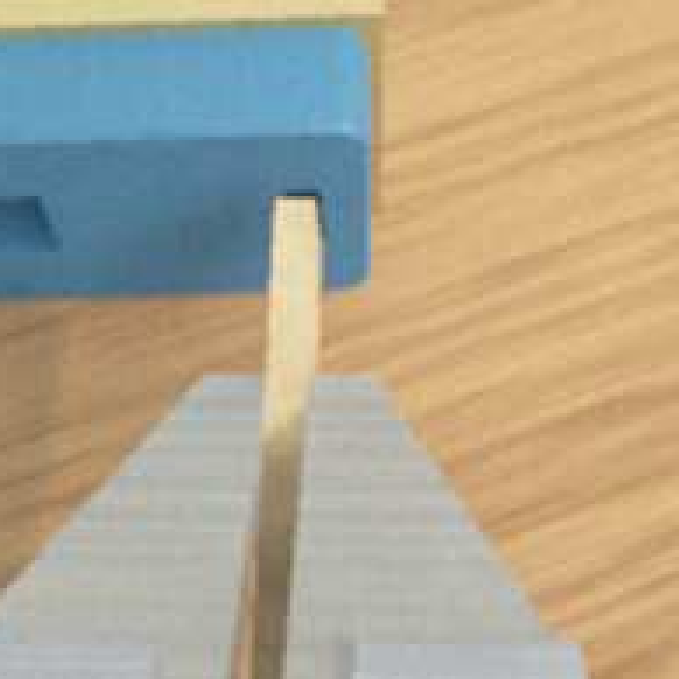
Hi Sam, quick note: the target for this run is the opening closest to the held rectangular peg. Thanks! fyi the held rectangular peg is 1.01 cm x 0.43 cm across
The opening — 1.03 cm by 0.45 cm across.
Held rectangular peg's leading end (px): (299, 225)
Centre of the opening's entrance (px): (303, 216)
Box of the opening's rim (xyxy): [282, 191, 322, 240]
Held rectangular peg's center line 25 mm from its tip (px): (290, 423)
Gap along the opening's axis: 9 mm
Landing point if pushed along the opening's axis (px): (298, 163)
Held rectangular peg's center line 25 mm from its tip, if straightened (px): (300, 423)
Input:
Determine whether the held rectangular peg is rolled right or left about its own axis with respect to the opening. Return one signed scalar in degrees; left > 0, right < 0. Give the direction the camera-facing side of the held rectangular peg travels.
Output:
1
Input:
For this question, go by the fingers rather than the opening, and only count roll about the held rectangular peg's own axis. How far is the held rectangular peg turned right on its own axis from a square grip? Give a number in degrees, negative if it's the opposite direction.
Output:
-1
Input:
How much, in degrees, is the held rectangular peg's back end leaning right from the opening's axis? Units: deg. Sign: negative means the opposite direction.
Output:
-2
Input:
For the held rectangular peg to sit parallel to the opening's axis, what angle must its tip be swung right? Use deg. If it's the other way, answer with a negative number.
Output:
-2
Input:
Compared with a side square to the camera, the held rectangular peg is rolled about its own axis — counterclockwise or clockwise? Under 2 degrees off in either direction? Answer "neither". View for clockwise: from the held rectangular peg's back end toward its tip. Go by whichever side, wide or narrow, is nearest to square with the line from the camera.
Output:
Counterclockwise
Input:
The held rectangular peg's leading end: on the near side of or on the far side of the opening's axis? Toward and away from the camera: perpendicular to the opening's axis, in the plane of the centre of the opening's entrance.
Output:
Near side
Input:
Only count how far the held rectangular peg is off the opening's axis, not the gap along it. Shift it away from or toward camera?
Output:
Away
